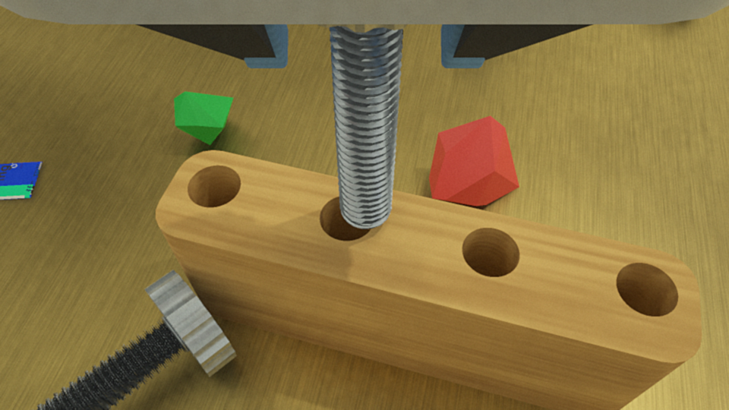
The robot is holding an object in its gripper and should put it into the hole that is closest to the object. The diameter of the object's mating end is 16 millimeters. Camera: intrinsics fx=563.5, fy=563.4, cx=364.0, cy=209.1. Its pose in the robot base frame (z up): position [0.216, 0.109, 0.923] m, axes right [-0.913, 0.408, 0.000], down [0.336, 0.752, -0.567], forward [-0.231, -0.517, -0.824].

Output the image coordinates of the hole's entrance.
(347, 217)

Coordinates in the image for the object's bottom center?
(365, 208)

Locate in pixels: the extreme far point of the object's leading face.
(365, 189)

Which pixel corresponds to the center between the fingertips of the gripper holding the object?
(364, 47)

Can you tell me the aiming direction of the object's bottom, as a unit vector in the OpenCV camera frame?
[0.00, 0.57, 0.82]

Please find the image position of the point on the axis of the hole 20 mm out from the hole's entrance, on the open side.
(345, 178)

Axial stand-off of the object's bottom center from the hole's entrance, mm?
4 mm

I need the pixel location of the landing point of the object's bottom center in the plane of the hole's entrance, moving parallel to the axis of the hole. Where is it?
(365, 216)

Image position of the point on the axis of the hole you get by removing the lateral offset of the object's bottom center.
(346, 210)

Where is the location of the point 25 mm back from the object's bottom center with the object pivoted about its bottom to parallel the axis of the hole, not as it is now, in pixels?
(365, 156)

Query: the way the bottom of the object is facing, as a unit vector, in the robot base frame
[0.00, 0.00, -1.00]

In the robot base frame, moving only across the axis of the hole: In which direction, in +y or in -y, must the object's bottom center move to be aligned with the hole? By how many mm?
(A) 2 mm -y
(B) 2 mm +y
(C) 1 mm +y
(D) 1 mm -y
A

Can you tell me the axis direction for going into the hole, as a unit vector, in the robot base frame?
[0.00, 0.00, -1.00]

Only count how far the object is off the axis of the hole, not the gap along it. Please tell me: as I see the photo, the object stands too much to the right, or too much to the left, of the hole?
Too much to the right

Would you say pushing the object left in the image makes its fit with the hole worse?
No

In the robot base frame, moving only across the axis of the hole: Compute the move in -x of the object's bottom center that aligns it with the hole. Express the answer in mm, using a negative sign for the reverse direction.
-6

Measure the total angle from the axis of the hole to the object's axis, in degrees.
0
